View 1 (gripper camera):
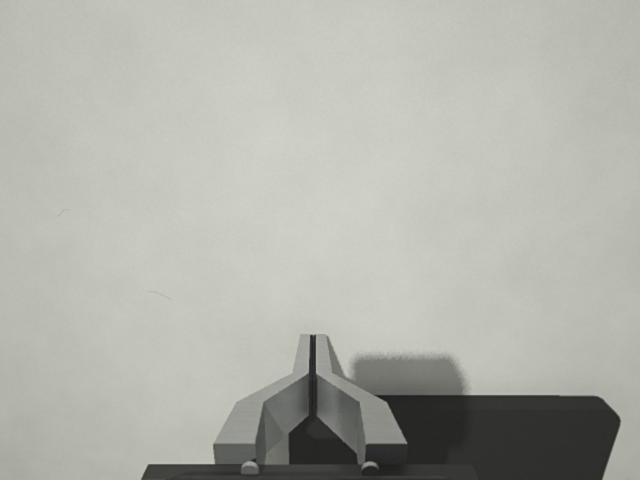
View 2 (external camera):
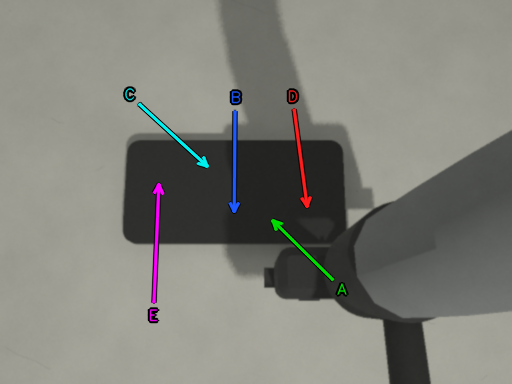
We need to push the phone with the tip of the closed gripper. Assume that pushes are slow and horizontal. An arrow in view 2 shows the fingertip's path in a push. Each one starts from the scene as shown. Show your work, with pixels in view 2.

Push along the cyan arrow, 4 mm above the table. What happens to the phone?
Center of mass: (235, 191)
Path: (139, 104) to (206, 165)
The line of the push goes through the center of mass.
The fingertip meets that side 47° from head-on, so it slides along it, and the force ends up right of the center of mass.
That turns it counterclockwise.
Answer: It slides, and turns counterclockwise by about 10° (seen from above).

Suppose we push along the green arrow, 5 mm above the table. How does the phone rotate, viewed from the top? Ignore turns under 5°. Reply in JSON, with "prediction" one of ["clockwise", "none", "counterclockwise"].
Center of mass: (235, 191)
Path: (332, 279) to (273, 220)
Looking along the push, its line passes 4 mm right of the center of mass.
The fingertip meets that side 45° from head-on, so it slides along it, and the force ends up right of the center of mass.
That turns it counterclockwise.
Answer: {"prediction": "counterclockwise"}
